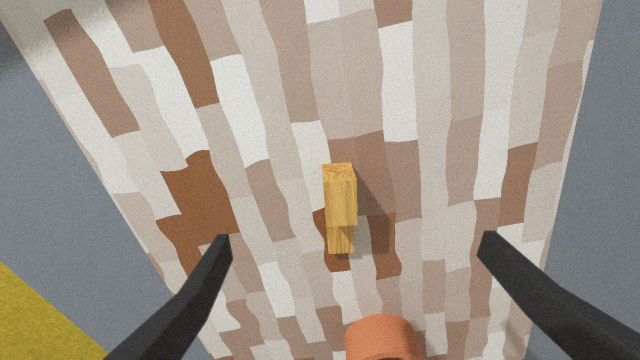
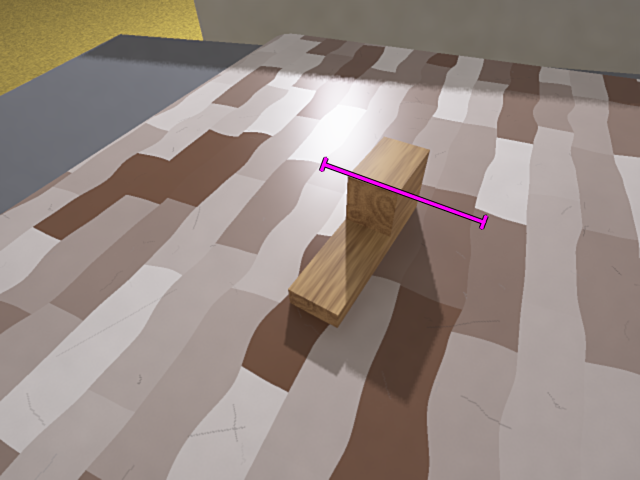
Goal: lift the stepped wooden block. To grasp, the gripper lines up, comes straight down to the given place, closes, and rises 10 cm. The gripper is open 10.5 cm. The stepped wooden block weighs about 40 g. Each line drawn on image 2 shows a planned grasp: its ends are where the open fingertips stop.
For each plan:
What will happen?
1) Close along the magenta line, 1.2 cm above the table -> It's held firmly, and lifts cleanly.
